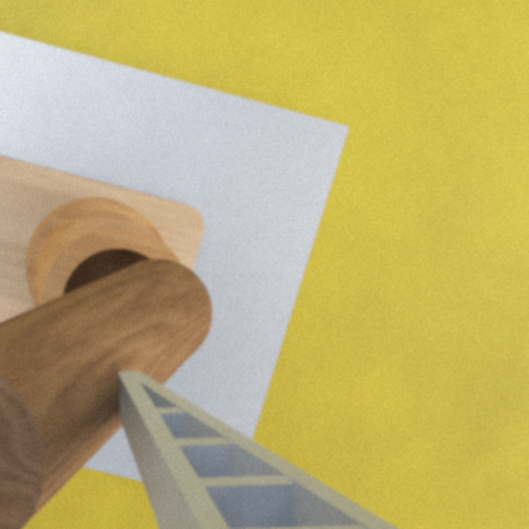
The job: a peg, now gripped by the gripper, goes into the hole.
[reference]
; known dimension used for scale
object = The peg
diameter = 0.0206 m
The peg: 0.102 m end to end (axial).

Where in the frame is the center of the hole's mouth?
[117, 302]
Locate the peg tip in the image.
[159, 311]
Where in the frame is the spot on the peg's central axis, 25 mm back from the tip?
[128, 332]
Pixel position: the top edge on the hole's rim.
[117, 248]
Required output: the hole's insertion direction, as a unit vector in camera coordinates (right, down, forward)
[-0.01, -0.15, 0.99]
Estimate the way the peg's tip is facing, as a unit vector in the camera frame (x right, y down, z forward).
[0.34, -0.10, 0.93]
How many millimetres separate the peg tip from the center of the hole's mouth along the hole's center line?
Can't tell exactly from nearly end-on: probably 0 to 14 mm. A look from the side would settle it.
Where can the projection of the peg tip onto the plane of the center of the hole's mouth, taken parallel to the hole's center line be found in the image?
[155, 306]
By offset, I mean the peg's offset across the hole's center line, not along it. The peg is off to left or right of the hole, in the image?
Right
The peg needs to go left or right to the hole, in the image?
Left
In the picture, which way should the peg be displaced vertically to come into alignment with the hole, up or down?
Up
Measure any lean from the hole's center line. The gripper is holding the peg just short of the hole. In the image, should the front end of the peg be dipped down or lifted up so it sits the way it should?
up
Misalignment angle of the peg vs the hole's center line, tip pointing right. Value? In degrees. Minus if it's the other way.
+21
